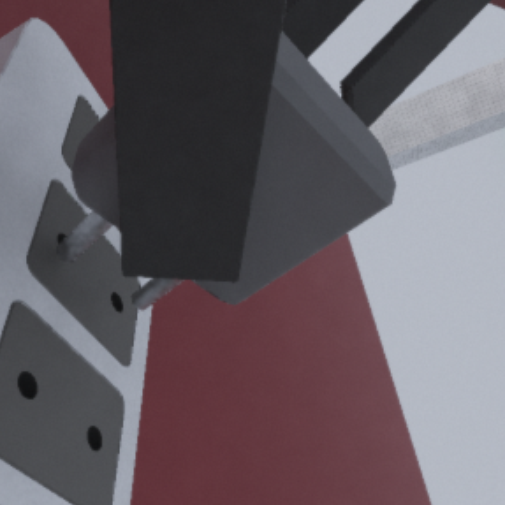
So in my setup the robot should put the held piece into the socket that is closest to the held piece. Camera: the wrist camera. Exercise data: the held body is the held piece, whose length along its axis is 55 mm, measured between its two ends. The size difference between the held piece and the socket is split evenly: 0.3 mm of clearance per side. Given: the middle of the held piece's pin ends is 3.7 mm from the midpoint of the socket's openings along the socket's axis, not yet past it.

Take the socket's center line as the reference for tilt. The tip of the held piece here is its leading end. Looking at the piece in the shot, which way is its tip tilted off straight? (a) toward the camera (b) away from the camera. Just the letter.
b
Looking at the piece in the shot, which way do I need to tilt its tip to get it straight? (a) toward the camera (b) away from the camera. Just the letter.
a
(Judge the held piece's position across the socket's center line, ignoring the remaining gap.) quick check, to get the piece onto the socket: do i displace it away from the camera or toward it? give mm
away from the camera, 3.3 mm
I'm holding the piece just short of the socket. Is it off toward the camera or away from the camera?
It's off toward the camera.
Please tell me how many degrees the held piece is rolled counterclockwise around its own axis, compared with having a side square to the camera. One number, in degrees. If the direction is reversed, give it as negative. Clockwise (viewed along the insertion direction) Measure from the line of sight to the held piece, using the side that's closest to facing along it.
27
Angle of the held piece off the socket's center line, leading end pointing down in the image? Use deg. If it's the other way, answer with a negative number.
15
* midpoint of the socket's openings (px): (92, 274)
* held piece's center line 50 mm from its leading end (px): (298, 113)
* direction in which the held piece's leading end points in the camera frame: [-0.67, 0.44, 0.60]
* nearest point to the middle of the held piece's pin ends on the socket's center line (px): (106, 269)
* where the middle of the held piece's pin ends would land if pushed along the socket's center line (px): (88, 285)
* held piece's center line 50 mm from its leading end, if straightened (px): (345, 186)
